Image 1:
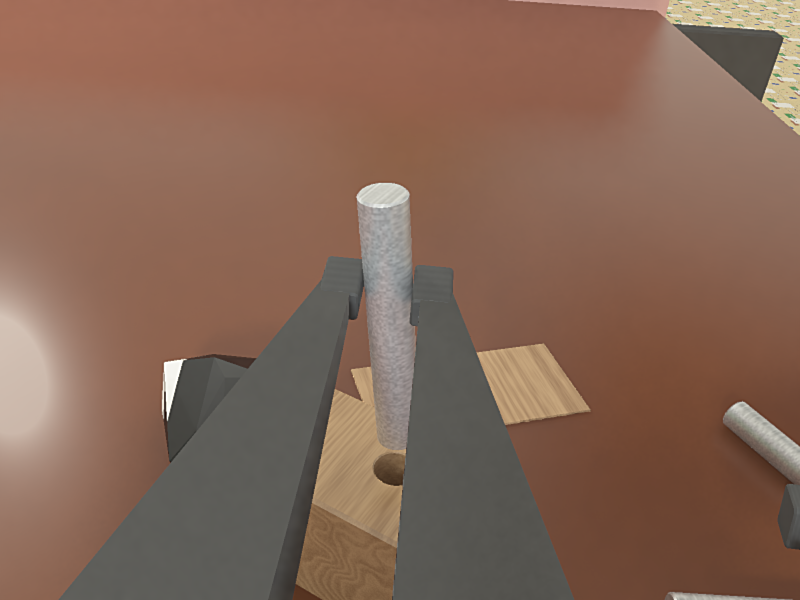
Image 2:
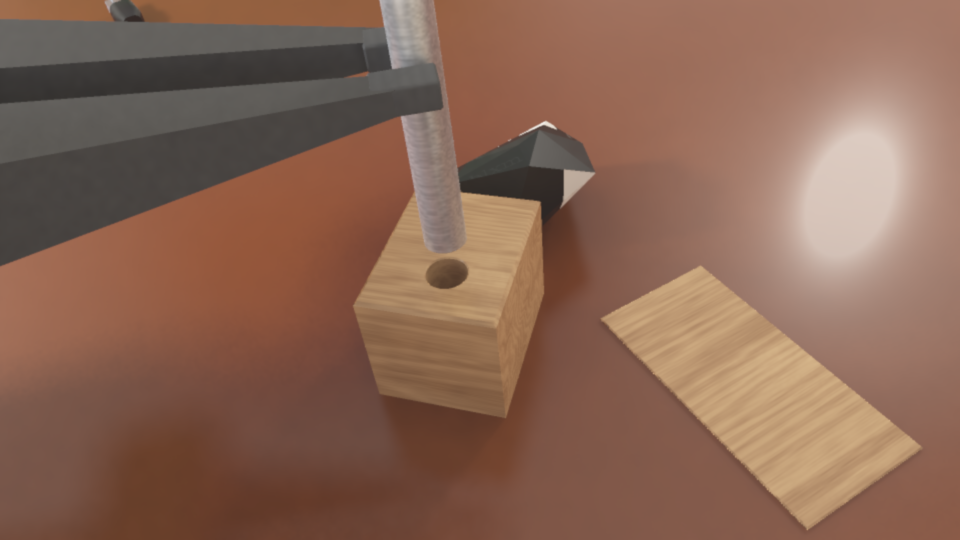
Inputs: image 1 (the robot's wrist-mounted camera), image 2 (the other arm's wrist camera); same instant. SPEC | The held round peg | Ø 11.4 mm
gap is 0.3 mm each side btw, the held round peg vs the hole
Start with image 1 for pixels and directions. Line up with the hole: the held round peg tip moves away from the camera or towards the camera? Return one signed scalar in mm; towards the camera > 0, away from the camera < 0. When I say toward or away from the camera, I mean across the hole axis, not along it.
1.2
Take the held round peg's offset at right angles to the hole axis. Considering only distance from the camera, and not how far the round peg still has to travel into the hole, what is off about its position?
It is too far from the camera
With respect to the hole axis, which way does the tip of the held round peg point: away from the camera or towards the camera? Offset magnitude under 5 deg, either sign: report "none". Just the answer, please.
none
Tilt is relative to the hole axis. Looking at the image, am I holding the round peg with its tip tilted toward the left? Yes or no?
No
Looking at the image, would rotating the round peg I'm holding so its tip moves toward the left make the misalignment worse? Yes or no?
No
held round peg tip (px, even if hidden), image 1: (398, 436)
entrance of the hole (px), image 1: (395, 468)
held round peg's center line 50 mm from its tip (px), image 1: (388, 280)
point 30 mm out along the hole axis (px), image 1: (402, 386)
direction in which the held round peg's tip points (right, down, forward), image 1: [0.04, 0.82, 0.56]
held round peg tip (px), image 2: (445, 241)
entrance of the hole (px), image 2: (446, 272)
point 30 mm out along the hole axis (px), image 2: (432, 187)
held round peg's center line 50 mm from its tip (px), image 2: (416, 63)
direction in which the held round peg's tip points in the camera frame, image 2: [0.10, 0.78, 0.61]
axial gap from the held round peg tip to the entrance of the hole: 11.2 mm
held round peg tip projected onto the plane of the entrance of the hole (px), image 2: (450, 271)
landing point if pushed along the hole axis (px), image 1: (395, 465)
